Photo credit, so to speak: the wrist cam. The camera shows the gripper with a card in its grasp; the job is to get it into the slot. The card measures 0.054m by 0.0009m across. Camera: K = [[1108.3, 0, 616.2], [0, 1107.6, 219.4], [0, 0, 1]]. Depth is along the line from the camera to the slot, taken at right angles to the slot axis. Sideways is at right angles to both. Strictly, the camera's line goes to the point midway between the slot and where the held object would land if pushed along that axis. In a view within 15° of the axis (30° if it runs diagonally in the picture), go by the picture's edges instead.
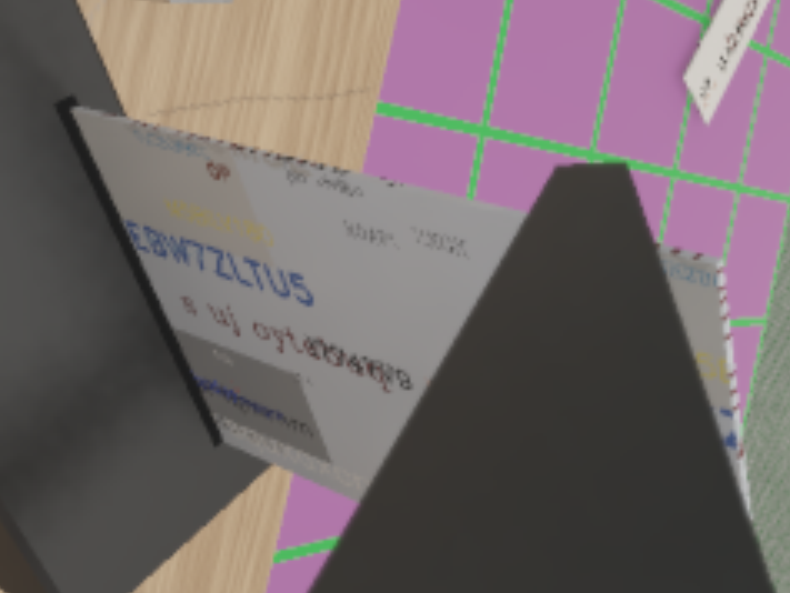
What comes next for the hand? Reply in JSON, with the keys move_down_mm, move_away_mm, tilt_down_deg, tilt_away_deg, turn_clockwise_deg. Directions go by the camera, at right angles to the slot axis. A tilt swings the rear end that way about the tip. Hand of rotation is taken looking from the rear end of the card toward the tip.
{"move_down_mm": 0.0, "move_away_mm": 0.0, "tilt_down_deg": 0, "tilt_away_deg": 0, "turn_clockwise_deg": 0}

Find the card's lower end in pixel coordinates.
[157, 290]

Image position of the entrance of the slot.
[151, 288]

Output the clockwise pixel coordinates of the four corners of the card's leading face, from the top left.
[74, 119], [81, 116], [225, 430], [220, 434]

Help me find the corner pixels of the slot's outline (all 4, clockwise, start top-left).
[53, 104], [73, 93], [229, 435], [215, 448]

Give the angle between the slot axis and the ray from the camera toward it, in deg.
38

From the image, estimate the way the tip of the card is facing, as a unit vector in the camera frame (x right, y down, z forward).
[-0.84, -0.19, 0.52]

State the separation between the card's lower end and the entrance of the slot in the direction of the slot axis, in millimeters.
1.3

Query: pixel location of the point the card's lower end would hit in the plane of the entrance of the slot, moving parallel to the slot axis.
[151, 288]

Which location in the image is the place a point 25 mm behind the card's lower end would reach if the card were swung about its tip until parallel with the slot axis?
[288, 337]
